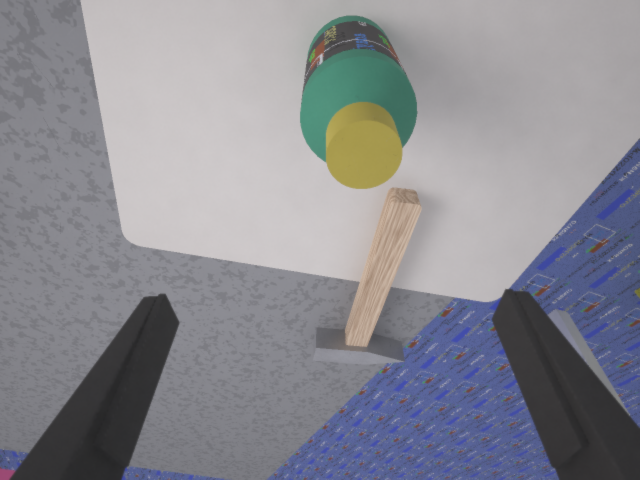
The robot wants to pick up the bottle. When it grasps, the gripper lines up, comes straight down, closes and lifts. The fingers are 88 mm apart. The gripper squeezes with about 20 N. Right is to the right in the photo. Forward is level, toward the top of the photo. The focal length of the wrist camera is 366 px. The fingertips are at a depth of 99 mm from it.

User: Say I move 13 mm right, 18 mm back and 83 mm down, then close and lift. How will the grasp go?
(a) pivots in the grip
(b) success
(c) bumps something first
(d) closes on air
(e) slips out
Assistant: d

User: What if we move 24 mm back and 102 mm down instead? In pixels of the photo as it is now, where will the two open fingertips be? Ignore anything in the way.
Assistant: (245, 180) and (413, 176)

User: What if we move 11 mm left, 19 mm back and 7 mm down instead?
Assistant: (163, 325) and (436, 322)

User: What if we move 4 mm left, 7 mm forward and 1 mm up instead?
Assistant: (150, 292) and (491, 287)

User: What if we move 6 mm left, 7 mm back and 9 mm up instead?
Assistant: (146, 349) and (475, 346)

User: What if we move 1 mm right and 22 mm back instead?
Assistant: (195, 351) and (477, 349)

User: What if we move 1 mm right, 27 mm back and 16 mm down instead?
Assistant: (209, 319) and (459, 316)

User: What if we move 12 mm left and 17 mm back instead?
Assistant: (151, 342) and (440, 339)
